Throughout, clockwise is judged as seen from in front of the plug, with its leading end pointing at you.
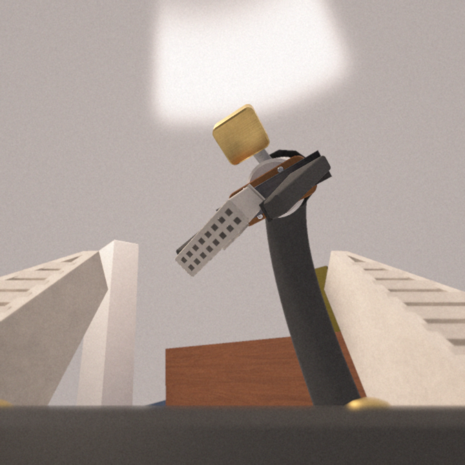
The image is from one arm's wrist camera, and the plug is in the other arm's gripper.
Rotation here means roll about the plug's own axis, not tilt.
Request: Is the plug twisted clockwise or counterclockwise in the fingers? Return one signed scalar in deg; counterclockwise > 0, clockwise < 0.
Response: 16
